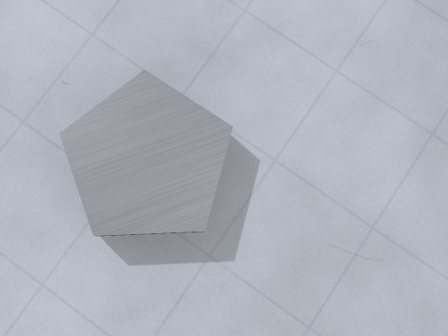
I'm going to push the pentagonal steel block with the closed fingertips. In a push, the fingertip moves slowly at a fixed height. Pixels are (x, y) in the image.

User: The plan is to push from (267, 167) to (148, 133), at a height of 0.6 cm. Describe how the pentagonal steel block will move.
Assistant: It slides, and turns counterclockwise by about 40° (seen from above).

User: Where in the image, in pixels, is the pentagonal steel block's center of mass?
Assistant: (148, 160)

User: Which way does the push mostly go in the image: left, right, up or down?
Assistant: left
